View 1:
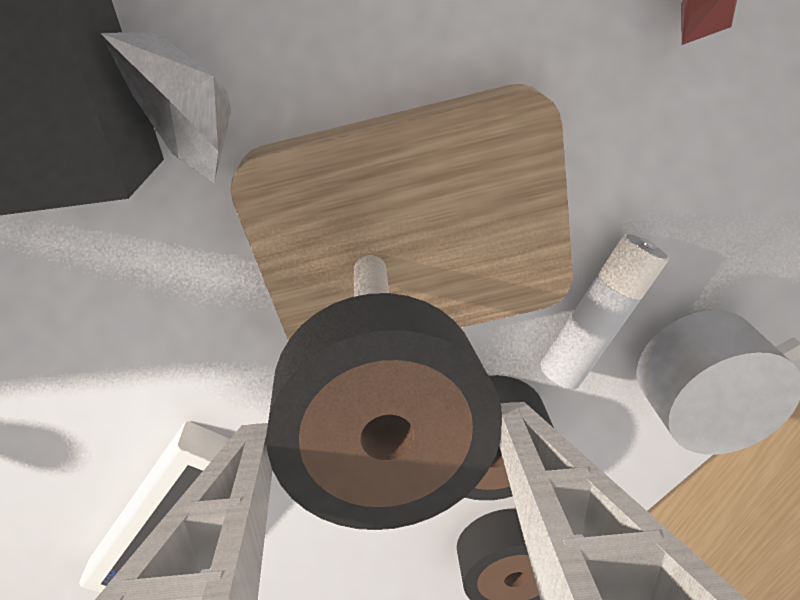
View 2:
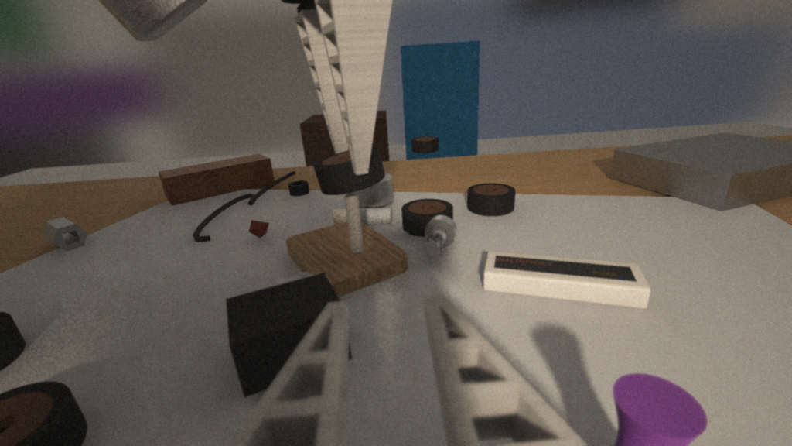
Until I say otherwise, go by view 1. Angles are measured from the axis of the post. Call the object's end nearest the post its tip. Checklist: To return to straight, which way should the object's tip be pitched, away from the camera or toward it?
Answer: The tip should be pitched 8.6° toward the camera.

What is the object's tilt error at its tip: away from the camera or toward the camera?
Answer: The tip is off by 8.6° away from the camera.

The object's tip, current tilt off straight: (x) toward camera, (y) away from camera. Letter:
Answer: y

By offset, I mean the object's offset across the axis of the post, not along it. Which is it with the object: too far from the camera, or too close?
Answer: Too far from the camera, 2.4 mm.

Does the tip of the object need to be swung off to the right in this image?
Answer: Yes.

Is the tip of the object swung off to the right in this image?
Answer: No.

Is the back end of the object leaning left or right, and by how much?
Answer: Right, 3.7°
